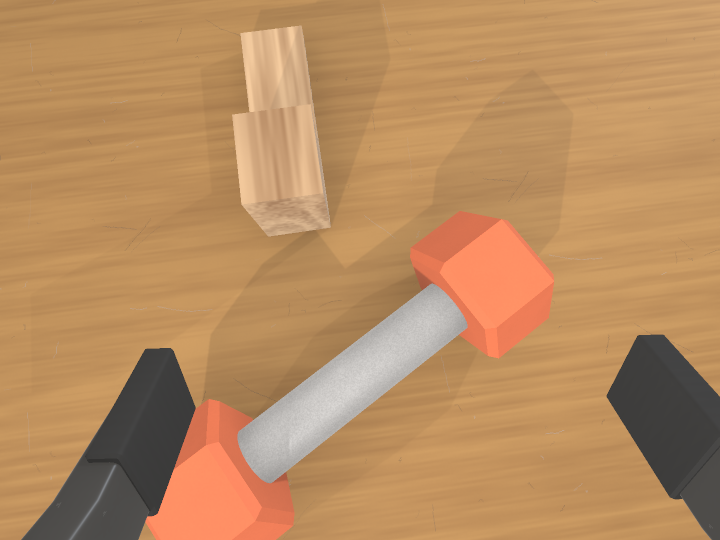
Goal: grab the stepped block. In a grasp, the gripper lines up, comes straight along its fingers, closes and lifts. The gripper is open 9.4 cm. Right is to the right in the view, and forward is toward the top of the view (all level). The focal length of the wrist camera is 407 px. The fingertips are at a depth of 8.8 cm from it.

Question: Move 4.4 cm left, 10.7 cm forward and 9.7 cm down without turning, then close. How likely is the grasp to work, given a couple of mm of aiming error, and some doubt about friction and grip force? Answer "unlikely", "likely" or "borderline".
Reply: likely

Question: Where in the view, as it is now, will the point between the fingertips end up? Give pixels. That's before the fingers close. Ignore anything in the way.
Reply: [289, 136]

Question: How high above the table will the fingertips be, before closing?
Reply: 1.3 cm

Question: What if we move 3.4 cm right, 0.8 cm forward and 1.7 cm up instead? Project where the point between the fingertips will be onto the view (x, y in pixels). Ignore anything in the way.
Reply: [604, 333]

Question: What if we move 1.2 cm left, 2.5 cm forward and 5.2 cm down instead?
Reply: [353, 289]

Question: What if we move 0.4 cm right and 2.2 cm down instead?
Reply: [410, 366]

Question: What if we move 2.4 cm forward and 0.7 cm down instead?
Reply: [398, 269]

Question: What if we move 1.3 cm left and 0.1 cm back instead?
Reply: [343, 378]

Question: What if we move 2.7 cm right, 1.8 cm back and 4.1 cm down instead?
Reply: [476, 421]
